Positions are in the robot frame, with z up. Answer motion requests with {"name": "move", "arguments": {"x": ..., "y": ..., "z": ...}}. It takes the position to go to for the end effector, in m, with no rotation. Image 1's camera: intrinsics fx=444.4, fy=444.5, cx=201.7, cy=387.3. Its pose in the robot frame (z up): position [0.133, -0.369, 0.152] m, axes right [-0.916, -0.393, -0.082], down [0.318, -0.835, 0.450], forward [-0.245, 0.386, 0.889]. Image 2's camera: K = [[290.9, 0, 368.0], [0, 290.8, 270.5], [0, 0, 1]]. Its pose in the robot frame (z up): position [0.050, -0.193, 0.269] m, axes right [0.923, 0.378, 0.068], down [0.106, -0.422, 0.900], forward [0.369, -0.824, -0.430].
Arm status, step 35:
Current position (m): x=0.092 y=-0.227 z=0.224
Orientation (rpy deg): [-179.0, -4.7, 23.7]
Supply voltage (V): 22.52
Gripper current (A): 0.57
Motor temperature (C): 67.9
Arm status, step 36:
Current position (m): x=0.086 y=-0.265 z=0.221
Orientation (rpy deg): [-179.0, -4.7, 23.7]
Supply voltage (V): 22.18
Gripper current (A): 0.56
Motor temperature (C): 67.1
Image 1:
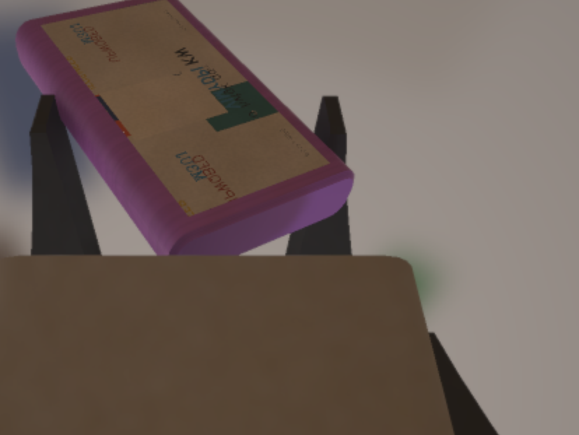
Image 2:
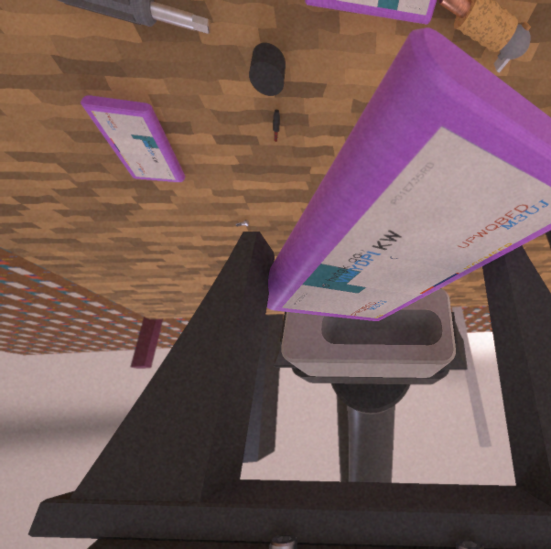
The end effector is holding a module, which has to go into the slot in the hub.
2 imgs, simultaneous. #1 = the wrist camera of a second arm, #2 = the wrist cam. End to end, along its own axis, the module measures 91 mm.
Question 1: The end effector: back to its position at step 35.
{"name": "move", "arguments": {"x": 0.092, "y": -0.227, "z": 0.224}}
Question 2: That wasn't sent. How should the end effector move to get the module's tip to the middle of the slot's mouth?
{"name": "move", "arguments": {"x": 0.115, "y": -0.278, "z": 0.227}}
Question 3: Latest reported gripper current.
0.56 A
